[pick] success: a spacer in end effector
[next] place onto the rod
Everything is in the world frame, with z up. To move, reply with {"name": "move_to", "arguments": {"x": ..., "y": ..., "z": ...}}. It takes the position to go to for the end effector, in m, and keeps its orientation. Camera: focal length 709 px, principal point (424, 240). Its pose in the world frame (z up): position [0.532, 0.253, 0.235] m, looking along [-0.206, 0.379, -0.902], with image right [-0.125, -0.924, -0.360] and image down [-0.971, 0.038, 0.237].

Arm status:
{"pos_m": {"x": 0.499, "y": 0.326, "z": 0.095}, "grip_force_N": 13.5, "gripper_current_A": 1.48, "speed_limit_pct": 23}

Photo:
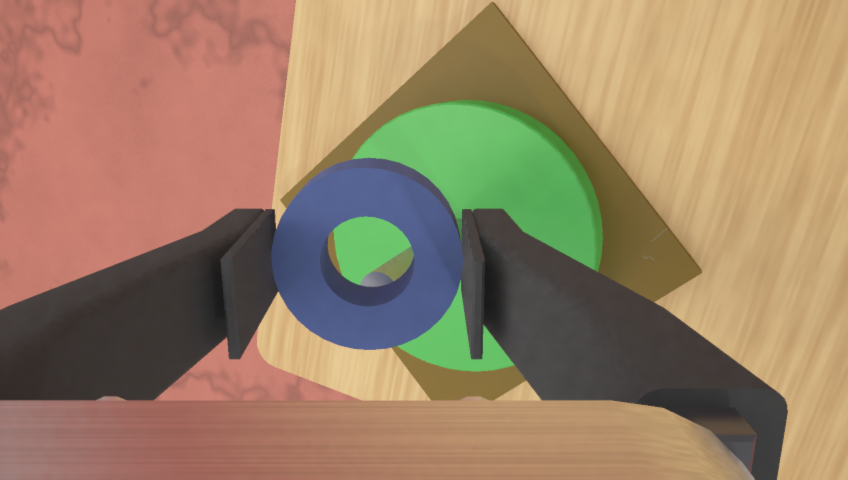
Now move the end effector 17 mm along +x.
{"name": "move_to", "arguments": {"x": 0.516, "y": 0.326, "z": 0.095}}
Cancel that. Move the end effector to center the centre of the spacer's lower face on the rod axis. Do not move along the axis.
{"name": "move_to", "arguments": {"x": 0.485, "y": 0.330, "z": 0.095}}
